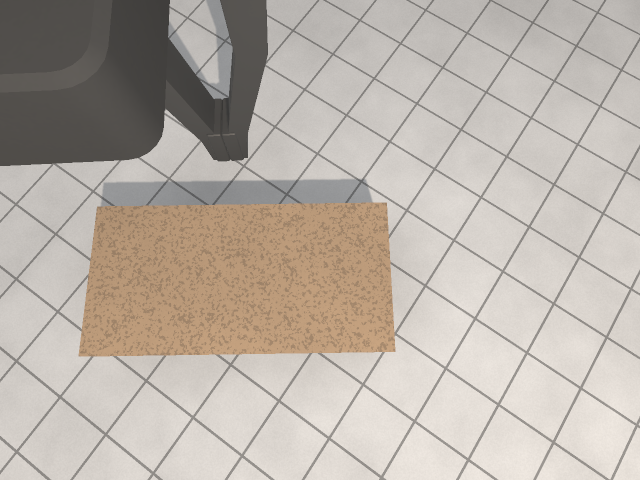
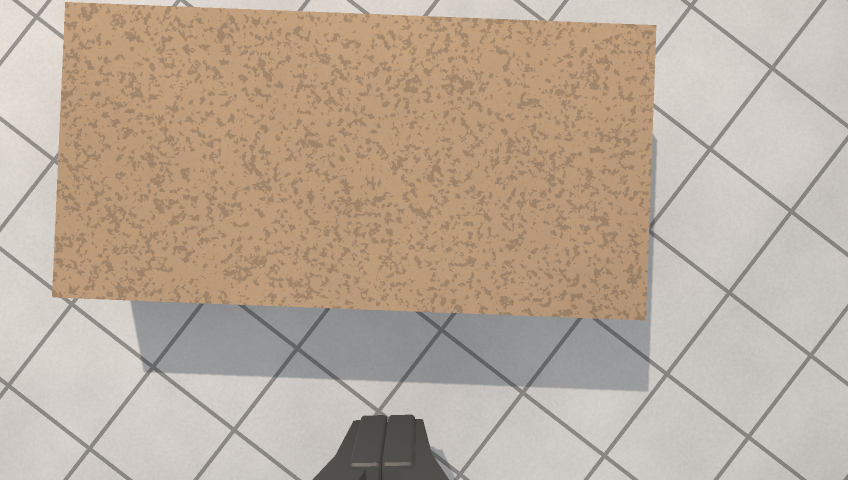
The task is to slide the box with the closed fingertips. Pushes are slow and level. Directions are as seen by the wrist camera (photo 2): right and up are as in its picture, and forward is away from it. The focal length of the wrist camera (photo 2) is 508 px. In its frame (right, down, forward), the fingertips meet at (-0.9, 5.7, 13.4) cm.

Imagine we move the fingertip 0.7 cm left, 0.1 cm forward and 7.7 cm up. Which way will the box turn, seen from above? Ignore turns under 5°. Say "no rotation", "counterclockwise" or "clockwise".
no rotation

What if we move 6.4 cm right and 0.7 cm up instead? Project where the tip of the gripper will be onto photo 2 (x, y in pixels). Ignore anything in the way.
(632, 430)

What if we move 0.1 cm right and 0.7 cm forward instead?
(394, 443)

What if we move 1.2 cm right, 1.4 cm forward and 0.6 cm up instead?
(434, 414)

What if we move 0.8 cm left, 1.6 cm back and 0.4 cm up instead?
(347, 466)

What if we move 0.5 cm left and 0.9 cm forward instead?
(373, 441)
